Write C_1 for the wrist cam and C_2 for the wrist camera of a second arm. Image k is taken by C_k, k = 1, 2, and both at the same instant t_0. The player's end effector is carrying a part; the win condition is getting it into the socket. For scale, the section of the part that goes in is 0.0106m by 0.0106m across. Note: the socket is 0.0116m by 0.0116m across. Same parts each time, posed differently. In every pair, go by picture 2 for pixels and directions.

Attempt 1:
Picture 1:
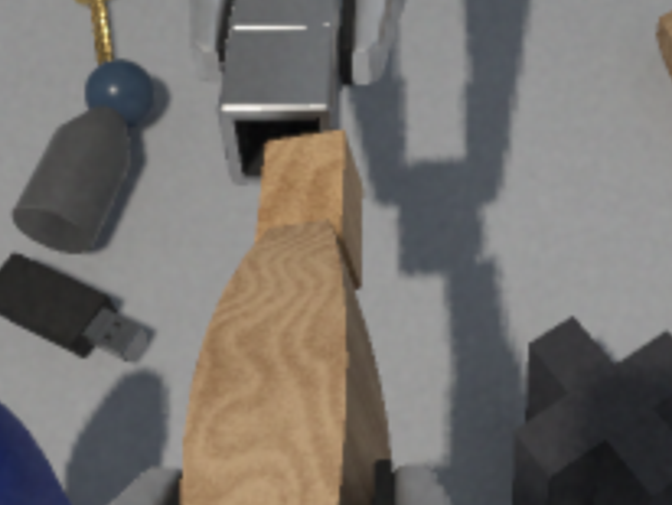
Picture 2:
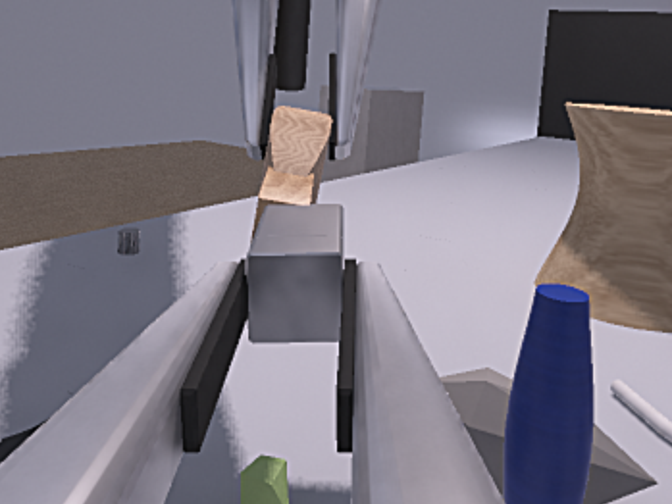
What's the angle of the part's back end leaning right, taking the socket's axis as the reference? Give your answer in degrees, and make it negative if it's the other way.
-1

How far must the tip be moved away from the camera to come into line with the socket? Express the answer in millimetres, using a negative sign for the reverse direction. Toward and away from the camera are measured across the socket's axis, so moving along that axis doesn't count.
0.6

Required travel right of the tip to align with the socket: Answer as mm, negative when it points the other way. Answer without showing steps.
5.5

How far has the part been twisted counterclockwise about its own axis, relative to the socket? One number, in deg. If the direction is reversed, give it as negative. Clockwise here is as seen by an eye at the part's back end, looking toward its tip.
11

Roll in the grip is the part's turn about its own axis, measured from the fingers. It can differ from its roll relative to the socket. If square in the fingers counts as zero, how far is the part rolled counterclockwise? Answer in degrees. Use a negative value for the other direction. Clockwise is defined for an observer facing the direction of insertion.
11

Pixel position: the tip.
[279, 225]

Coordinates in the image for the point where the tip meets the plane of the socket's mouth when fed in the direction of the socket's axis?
[277, 233]

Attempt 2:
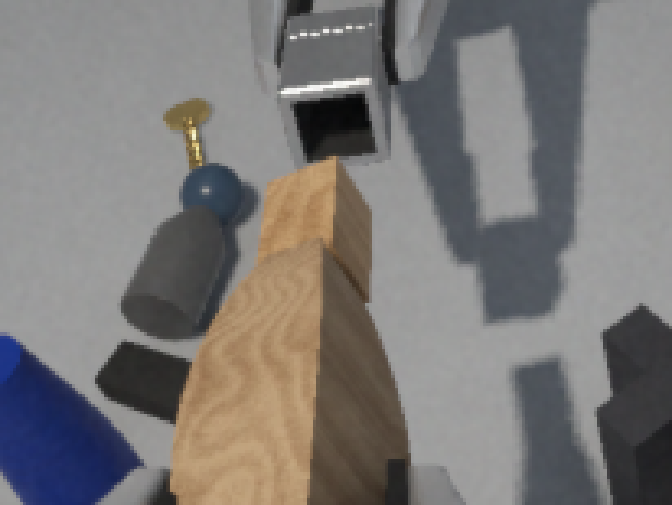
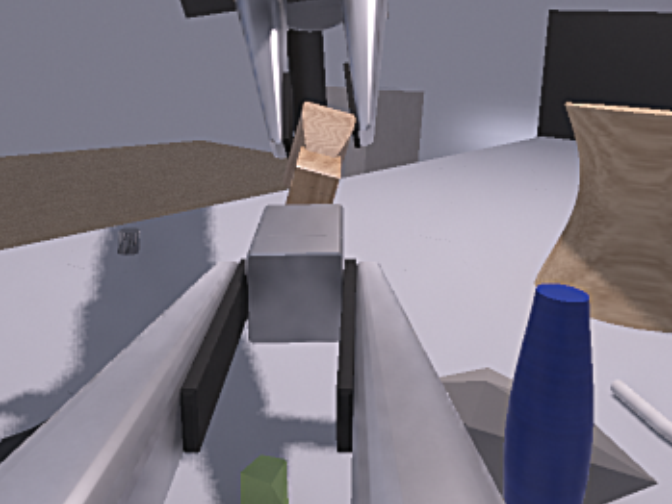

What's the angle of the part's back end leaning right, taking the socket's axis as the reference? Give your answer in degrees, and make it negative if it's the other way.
0

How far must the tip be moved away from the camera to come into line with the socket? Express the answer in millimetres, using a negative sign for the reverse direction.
3.3

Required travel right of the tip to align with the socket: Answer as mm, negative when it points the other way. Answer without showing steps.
-0.1

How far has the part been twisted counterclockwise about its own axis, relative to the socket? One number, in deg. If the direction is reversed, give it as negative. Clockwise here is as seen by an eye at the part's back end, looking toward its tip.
16

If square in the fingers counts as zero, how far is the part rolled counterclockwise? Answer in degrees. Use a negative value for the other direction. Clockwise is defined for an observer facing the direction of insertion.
25

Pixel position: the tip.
[312, 193]

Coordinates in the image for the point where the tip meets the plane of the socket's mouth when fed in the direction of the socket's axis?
[307, 225]
